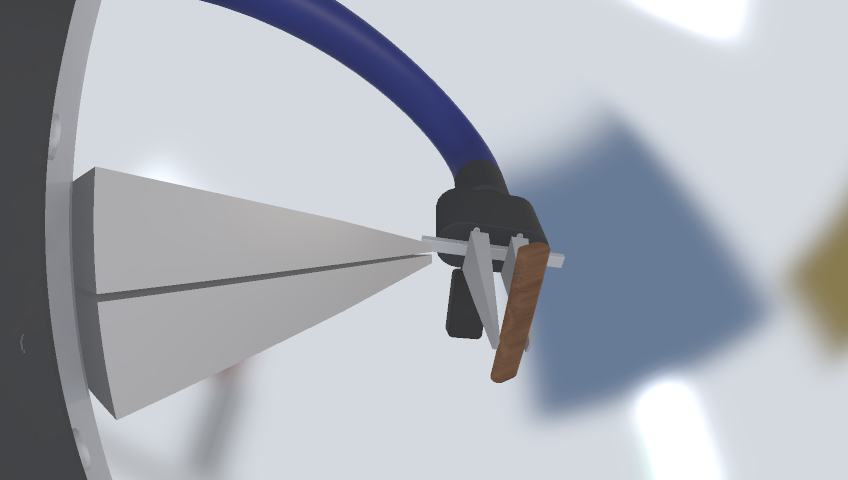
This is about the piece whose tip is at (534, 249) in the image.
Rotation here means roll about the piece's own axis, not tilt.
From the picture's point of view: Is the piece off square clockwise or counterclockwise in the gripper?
counterclockwise
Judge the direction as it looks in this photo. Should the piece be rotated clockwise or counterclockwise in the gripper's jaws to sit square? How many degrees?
clockwise, 27.9°
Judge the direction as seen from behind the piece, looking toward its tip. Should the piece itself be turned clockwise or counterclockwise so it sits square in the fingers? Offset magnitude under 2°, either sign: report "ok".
counterclockwise
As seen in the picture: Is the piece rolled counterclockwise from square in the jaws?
yes
